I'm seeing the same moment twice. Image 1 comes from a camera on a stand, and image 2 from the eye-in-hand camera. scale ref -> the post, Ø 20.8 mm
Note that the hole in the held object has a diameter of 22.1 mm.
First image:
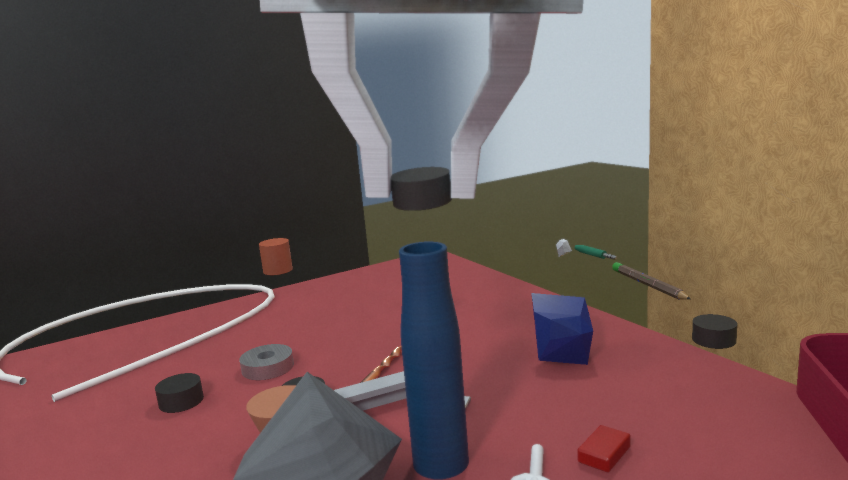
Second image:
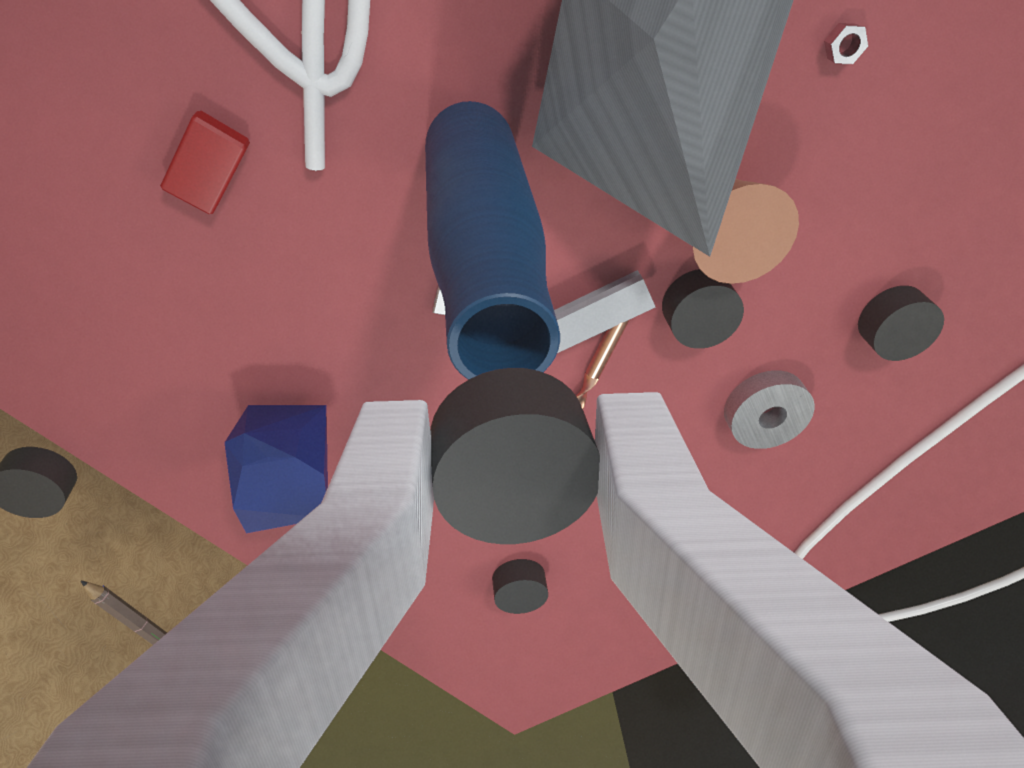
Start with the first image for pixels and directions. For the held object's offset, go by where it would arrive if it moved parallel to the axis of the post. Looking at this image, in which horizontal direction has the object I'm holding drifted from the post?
To the right.

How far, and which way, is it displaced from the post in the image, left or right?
1.6 mm right

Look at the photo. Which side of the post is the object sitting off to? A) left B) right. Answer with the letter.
B

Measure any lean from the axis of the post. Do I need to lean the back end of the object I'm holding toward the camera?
No.

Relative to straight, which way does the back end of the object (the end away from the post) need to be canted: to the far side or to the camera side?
Far side

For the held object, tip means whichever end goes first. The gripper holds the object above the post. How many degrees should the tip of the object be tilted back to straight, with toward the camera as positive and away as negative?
+3°

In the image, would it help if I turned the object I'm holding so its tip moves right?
No

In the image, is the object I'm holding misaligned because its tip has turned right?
Yes

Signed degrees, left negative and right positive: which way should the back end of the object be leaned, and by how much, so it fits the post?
+2°

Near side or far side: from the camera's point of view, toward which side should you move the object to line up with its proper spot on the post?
Near side

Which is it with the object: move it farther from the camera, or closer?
Move it closer to the camera, 4.3 mm.
